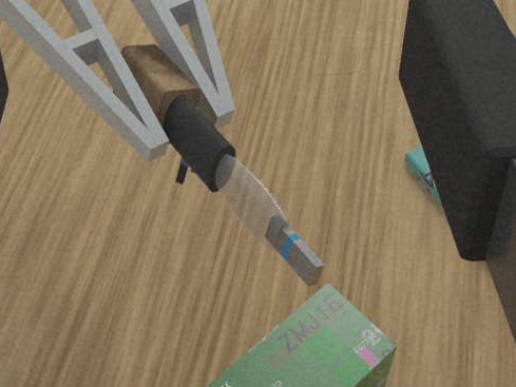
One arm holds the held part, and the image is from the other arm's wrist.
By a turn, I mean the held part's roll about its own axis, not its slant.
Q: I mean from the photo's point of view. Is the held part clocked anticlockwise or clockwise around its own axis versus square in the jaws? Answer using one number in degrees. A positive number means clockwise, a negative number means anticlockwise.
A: 23

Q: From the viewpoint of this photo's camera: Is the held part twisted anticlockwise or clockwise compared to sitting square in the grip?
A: clockwise

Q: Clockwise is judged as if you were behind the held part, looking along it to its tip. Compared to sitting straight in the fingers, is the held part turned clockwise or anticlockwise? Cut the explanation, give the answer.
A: anticlockwise

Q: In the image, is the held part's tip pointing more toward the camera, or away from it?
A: toward

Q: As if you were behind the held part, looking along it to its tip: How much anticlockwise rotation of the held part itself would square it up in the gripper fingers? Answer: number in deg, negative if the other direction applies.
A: -23
